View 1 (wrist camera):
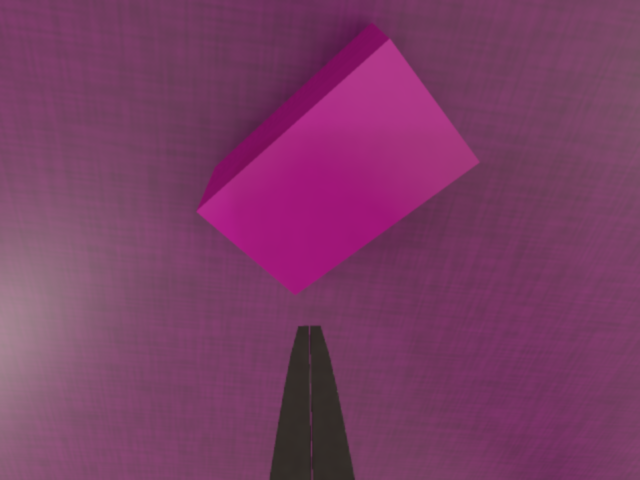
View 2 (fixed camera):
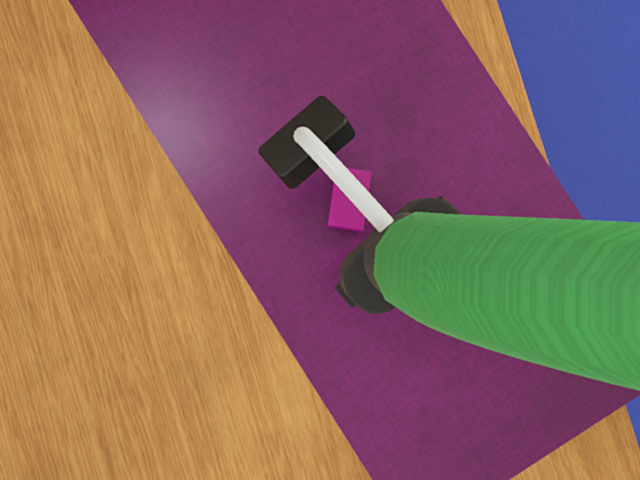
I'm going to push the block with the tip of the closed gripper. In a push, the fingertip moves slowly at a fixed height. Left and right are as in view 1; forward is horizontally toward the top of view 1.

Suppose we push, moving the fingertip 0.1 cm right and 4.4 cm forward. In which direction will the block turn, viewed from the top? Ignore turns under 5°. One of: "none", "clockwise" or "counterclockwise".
clockwise

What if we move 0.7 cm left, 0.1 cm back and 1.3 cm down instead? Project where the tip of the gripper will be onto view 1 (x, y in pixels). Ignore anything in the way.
[287, 314]

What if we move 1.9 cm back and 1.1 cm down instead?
[309, 356]

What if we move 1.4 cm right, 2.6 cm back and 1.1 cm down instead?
[350, 371]
